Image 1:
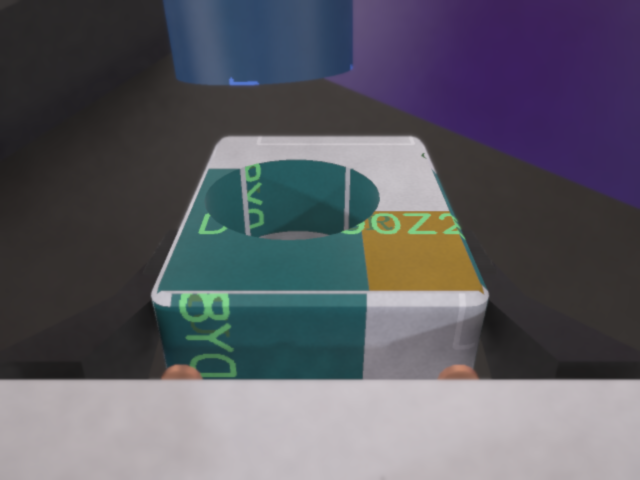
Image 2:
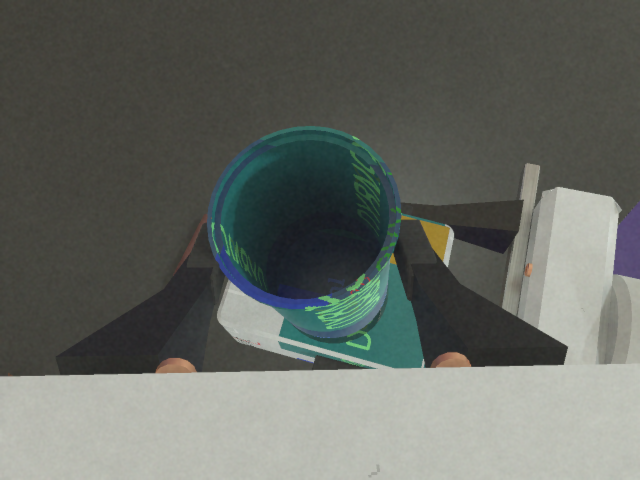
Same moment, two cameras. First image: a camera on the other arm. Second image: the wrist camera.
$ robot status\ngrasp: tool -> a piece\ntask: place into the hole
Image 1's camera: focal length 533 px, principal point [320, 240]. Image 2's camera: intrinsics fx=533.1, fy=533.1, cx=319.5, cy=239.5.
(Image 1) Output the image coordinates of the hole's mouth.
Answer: [292, 194]
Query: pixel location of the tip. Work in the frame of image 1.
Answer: [265, 70]
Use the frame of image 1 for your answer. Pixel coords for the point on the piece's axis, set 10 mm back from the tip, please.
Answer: [261, 19]
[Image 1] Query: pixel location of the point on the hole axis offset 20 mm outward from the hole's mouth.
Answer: [290, 112]
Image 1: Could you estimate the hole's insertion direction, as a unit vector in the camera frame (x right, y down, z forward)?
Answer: [0.00, 0.85, 0.53]
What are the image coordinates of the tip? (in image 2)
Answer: [330, 280]
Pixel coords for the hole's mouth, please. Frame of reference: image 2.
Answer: [333, 288]
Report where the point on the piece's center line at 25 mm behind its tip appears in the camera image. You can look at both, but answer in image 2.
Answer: [321, 258]
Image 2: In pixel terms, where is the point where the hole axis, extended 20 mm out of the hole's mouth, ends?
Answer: [335, 273]
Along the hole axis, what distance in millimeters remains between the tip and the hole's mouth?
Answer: 29 mm
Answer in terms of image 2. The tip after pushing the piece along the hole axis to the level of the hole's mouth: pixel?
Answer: [328, 300]
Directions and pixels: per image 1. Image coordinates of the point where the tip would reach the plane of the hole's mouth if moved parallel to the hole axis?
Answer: [271, 192]
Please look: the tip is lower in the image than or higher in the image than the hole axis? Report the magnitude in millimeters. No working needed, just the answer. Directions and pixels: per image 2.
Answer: lower, 5 mm
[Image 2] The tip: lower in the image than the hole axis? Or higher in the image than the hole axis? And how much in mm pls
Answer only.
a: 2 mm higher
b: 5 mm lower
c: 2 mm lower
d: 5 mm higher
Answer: b
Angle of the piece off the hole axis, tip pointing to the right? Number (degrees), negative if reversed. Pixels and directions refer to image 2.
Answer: 7
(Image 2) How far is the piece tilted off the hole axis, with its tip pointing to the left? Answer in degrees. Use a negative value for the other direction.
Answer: -7
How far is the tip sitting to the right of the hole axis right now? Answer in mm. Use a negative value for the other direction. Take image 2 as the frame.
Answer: -2
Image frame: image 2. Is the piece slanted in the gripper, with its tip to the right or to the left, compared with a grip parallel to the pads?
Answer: right
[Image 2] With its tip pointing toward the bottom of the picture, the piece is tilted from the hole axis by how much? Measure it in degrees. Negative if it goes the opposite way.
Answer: 0
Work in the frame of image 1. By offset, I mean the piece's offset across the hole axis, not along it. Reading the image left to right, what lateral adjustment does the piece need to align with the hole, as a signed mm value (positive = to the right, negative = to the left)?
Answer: +5 mm
